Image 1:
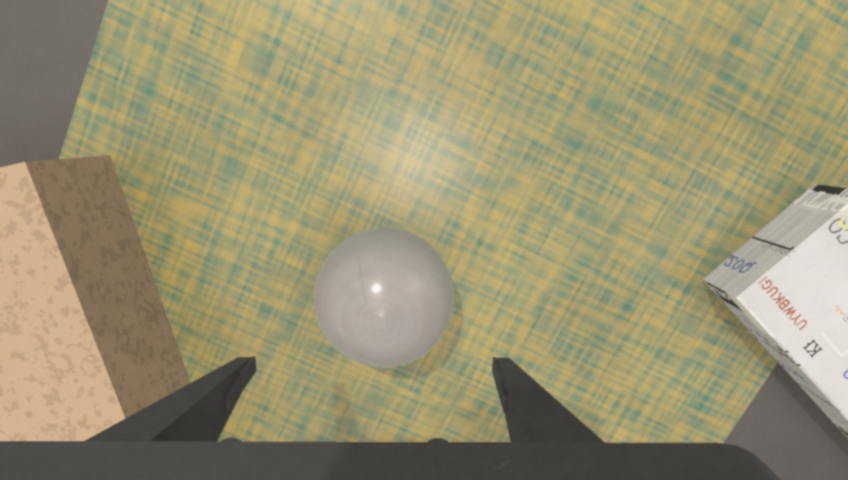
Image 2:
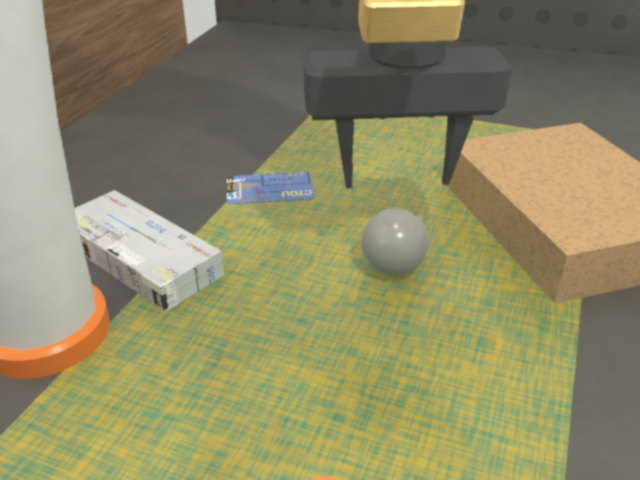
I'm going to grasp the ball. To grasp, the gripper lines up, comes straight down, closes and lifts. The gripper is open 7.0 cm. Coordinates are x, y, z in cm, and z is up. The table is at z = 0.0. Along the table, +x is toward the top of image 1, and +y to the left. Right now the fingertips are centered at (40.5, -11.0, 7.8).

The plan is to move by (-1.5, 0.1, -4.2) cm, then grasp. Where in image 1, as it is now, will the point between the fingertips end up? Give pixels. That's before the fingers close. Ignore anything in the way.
(382, 350)

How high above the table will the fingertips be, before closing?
3.5 cm

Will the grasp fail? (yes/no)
yes
